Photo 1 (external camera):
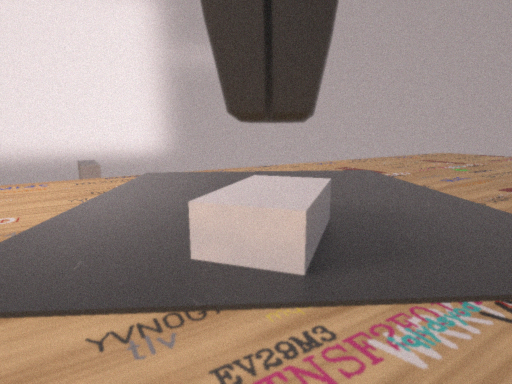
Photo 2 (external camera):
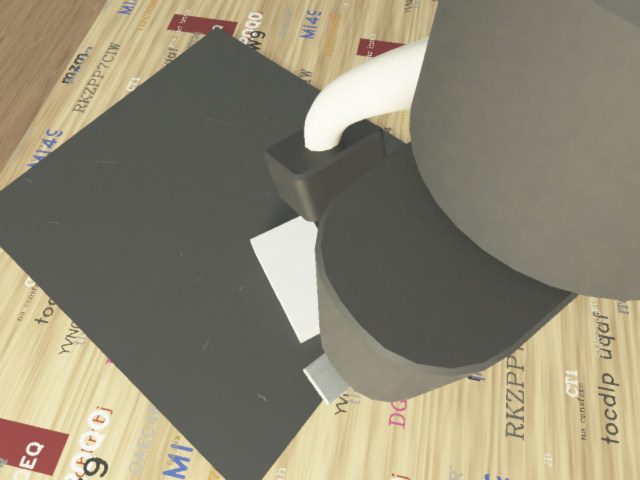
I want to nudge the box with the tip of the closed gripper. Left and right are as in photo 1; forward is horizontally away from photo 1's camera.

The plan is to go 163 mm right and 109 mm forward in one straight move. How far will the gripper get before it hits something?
All the way
